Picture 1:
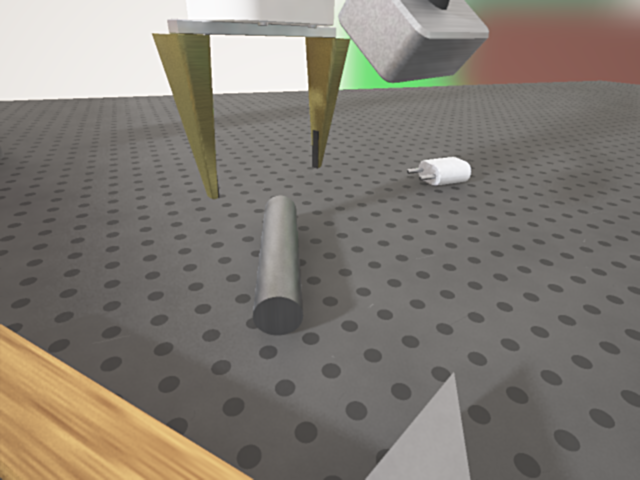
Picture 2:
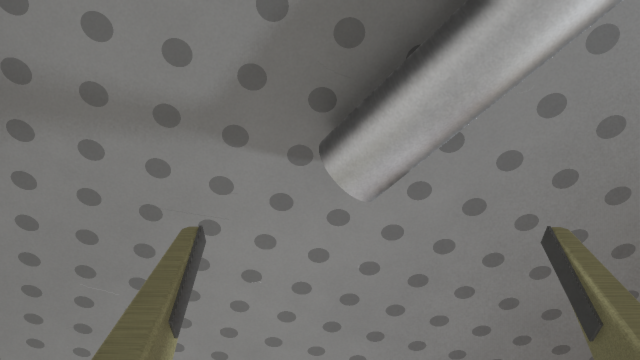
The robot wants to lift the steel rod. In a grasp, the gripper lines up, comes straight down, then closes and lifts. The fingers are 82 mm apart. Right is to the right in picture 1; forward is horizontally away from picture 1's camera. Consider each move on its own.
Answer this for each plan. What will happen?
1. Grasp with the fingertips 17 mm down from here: It slips out as the fingers close.
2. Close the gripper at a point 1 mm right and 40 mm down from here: A finger hits the table on the way in.
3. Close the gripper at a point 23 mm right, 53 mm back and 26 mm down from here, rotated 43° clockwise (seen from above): It's held firmly, and lifts cleanly.
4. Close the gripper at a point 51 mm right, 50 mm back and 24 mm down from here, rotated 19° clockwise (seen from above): A finger hits the steel rod on the way in.
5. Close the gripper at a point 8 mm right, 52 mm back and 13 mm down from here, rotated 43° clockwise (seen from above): It slips out of the fingers as they lift.
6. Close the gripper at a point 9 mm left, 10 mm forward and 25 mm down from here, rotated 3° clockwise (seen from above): The fingers miss it, and close on air.
